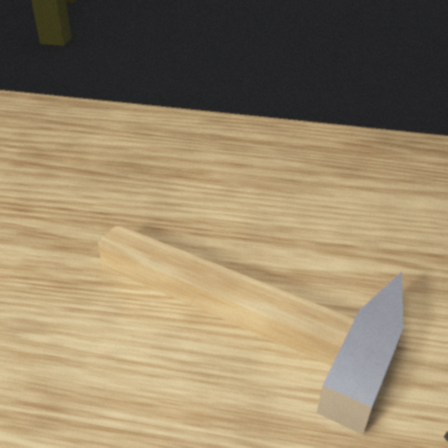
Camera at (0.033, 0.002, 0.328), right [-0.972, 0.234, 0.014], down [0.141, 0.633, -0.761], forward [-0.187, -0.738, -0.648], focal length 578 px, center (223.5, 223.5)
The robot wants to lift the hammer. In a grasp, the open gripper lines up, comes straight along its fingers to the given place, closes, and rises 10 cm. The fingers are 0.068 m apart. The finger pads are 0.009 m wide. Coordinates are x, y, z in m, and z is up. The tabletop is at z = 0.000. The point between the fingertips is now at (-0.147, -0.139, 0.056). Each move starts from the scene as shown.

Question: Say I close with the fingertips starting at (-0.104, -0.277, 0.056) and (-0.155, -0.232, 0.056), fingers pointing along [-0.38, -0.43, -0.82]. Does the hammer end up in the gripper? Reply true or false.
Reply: false

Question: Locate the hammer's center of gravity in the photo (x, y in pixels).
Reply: (350, 346)

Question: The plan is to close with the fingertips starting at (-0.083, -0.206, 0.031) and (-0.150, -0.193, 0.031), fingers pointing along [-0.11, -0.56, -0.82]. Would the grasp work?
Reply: No
